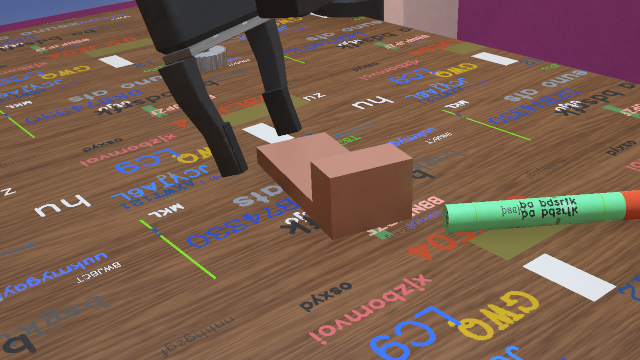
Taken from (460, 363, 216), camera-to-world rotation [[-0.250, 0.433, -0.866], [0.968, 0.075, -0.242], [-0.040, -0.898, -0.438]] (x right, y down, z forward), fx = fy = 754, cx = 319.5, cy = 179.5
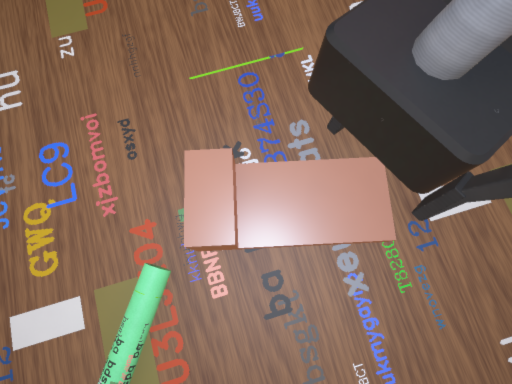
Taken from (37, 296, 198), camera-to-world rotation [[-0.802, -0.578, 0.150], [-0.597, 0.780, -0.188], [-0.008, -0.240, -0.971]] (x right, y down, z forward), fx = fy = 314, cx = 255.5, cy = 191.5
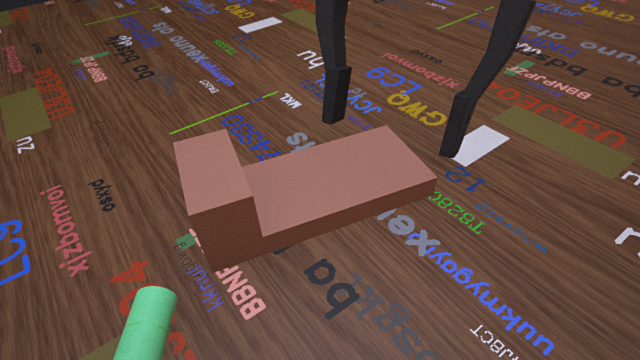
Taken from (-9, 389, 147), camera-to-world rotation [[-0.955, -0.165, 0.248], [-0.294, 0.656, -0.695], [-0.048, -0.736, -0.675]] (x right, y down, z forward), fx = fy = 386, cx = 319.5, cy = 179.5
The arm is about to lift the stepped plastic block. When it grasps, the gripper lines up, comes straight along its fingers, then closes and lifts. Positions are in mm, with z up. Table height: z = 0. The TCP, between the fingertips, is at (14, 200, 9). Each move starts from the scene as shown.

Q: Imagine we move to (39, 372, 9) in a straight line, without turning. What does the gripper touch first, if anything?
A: The stepped plastic block

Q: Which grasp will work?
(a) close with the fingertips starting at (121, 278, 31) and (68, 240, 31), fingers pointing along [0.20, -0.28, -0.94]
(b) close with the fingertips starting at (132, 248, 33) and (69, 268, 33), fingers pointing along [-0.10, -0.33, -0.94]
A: (a)

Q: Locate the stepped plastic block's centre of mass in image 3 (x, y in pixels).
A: (284, 188)

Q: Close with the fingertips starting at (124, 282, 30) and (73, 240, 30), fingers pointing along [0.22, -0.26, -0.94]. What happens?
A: It's held firmly, and lifts cleanly.

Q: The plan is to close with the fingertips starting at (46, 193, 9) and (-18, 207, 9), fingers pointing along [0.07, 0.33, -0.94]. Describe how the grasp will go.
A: It slips out as the fingers close.

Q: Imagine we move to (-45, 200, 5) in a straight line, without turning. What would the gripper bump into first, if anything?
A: The stepped plastic block

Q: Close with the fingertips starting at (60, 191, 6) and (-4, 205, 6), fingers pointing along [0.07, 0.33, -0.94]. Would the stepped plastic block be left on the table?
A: Yes

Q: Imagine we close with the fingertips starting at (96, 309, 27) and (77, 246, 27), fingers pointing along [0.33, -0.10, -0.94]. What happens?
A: It's held firmly, and lifts cleanly.

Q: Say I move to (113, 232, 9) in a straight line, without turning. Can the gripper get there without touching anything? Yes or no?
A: No

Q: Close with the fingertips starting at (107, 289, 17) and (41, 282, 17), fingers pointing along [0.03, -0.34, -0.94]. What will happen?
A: It's held firmly, and lifts cleanly.

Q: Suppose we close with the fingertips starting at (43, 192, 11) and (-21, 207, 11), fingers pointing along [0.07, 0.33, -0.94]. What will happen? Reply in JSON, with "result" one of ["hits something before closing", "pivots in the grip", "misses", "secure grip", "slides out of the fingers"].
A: {"result": "slides out of the fingers"}

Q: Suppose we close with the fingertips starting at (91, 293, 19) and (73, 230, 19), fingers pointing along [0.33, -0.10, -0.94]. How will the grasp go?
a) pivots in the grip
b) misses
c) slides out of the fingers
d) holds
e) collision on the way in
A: e

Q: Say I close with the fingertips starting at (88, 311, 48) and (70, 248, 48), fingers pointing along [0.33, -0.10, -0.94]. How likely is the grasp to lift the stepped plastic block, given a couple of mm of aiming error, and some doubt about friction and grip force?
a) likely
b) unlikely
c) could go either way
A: b

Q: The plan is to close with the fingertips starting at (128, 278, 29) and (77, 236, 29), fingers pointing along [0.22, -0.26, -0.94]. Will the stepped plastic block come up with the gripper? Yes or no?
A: Yes

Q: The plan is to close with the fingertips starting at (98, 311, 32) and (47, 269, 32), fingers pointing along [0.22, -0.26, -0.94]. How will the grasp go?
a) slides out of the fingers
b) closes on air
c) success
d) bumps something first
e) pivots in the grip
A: c
